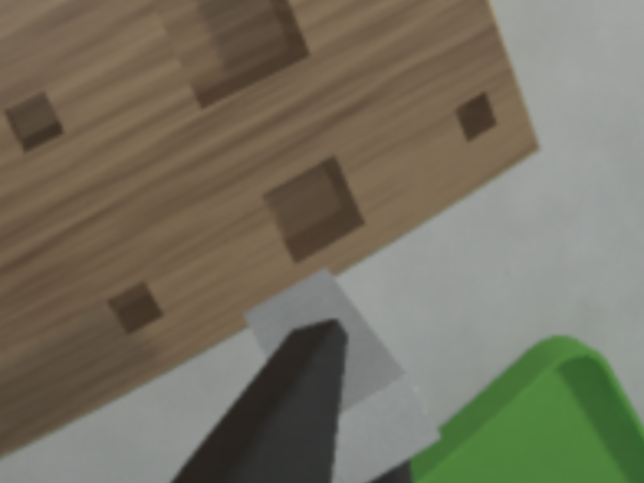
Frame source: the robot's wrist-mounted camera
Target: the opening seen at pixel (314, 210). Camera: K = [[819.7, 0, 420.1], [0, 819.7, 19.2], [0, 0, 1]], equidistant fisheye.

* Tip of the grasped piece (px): [302, 322]
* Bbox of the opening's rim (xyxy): [260, 154, 365, 265]
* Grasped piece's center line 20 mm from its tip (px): [345, 388]
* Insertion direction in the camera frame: [-0.48, -0.07, 0.88]
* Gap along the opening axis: 27.7 mm
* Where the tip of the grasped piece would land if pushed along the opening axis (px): [256, 270]
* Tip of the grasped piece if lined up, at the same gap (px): [370, 252]
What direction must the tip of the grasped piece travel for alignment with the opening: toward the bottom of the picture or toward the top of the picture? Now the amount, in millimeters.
11.5 mm up
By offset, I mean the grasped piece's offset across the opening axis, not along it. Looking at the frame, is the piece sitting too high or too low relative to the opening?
Too low
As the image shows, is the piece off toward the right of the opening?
No
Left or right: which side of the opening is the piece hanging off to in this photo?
left
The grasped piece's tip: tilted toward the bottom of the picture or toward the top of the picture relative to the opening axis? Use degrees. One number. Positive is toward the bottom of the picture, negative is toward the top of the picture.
-10
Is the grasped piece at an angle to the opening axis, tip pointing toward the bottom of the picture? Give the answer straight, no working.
No
